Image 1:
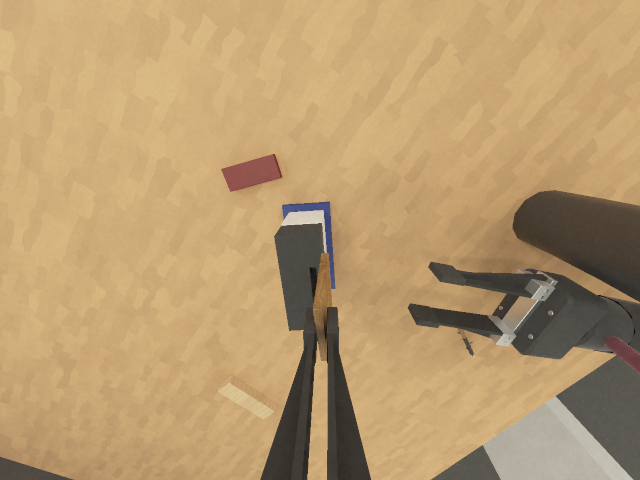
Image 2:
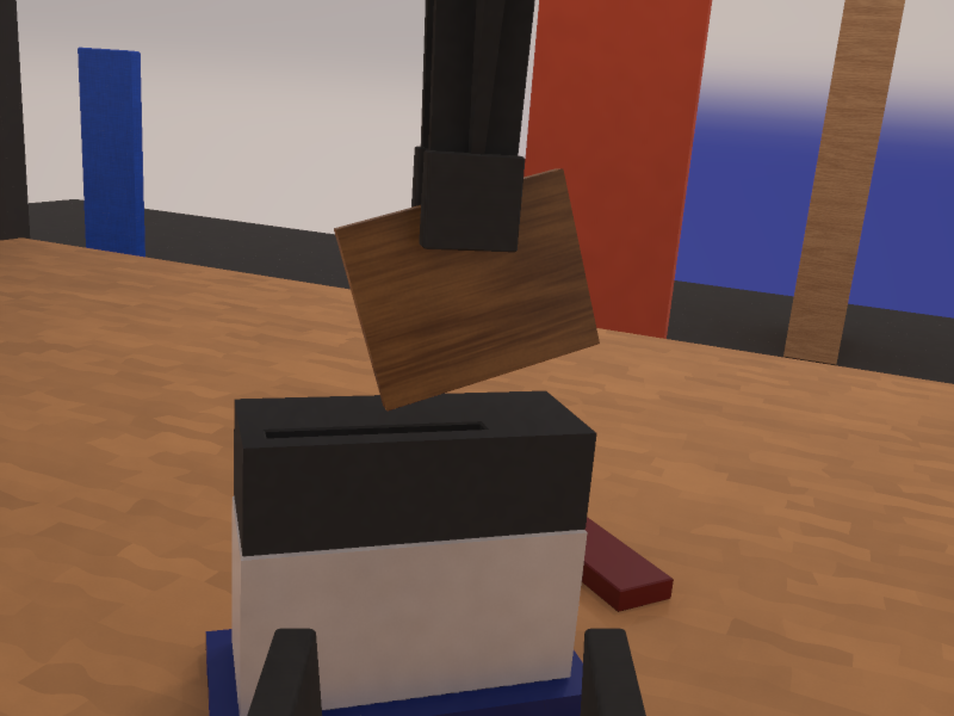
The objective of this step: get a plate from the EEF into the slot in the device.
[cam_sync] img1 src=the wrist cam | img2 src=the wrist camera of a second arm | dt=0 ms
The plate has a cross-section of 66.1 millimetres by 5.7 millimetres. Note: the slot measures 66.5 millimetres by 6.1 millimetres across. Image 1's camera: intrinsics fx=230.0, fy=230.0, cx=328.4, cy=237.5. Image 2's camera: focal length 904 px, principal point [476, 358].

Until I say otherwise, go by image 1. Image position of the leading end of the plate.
[327, 281]
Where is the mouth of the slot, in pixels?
[315, 297]
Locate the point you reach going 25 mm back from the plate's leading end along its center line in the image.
[324, 305]
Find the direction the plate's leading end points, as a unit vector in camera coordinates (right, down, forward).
[0.08, -0.61, 0.79]
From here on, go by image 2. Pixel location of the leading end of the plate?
[493, 374]
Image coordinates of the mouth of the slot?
[378, 429]
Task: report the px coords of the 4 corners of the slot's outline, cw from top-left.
[265, 430], [480, 422], [486, 428], [267, 437]
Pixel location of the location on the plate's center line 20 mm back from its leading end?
[477, 309]
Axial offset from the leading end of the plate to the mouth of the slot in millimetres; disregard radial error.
21.0 mm
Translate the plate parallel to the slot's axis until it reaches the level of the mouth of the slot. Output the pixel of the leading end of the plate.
[487, 442]
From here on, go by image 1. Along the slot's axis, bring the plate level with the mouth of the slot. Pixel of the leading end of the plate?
[327, 270]
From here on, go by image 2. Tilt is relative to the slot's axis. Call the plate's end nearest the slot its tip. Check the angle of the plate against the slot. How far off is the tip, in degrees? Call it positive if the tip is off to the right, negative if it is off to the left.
+18°
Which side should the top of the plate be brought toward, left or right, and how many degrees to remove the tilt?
Right, 18°
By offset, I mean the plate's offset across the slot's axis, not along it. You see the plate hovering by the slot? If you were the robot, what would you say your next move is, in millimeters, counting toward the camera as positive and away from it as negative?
-5.0 mm
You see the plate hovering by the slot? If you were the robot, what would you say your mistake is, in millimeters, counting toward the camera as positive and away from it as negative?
+5.0 mm
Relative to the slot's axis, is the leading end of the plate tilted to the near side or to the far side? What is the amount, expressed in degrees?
1° to the near side
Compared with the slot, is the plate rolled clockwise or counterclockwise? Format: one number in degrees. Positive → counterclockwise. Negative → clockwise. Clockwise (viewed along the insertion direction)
-1
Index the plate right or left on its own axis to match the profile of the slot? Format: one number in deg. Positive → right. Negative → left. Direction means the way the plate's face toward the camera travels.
+1
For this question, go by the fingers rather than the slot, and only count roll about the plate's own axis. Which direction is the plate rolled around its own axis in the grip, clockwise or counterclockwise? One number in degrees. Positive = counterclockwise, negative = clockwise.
+3
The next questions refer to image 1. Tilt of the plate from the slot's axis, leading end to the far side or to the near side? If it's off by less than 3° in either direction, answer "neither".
near side
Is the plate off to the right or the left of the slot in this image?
The right
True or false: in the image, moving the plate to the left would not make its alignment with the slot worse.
True
